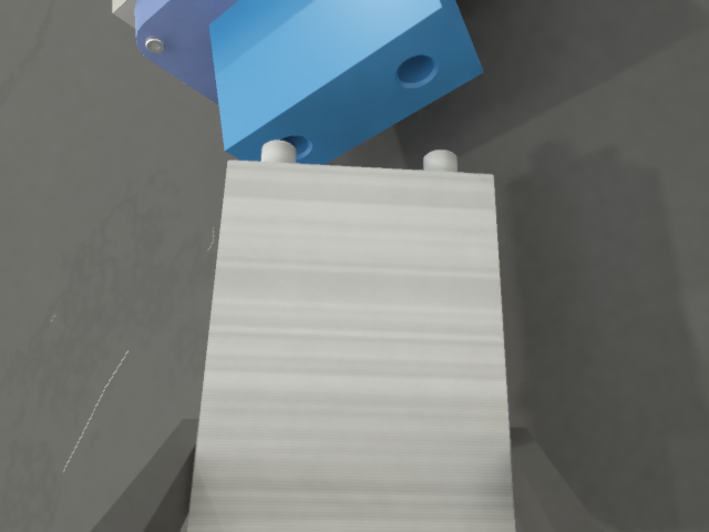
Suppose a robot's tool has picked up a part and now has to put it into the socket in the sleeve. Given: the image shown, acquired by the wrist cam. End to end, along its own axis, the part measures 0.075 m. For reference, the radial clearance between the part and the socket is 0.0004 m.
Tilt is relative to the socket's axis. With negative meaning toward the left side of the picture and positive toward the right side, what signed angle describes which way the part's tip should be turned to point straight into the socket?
-14°
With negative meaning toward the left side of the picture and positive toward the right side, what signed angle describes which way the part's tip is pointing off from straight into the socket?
+14°
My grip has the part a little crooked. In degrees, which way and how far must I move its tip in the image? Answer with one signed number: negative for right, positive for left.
14°
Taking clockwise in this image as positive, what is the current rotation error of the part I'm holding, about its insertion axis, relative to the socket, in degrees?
+37°
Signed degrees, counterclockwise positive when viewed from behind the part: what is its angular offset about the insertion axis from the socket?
-37
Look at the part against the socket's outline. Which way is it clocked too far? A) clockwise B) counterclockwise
A
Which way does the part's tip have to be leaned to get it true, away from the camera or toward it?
Away
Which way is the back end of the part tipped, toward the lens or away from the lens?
Away from the lens
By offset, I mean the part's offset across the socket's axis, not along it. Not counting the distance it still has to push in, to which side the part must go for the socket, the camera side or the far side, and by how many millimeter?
To the far side, 2 mm.
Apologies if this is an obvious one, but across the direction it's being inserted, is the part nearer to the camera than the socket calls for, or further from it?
nearer
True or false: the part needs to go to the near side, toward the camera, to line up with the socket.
False
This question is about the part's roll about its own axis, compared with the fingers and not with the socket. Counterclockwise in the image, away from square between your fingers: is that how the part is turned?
No
